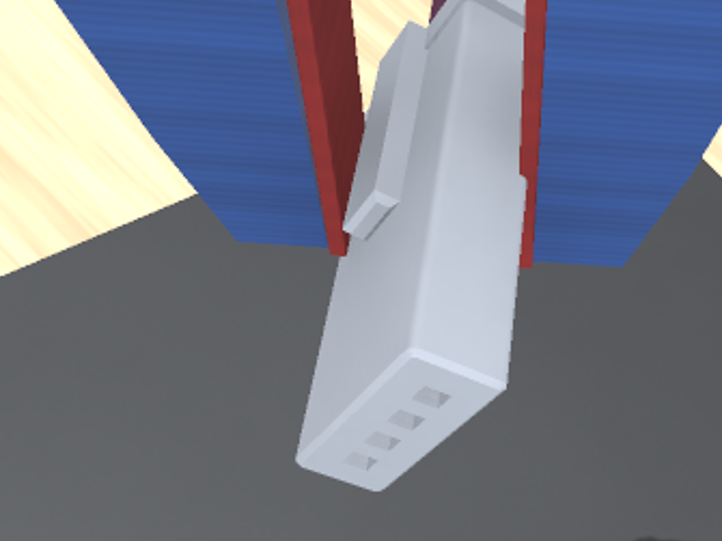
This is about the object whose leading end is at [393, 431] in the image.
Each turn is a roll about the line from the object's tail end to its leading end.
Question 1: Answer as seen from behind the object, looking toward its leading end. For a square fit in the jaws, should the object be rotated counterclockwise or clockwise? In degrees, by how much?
30° clockwise
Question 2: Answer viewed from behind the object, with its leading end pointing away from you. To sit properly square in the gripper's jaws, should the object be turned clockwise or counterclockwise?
clockwise
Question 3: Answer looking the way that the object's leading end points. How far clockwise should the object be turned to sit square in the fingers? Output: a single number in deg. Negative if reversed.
30
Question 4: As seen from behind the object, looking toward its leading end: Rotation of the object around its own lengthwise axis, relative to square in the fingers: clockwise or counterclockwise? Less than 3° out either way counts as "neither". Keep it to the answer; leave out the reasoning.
counterclockwise
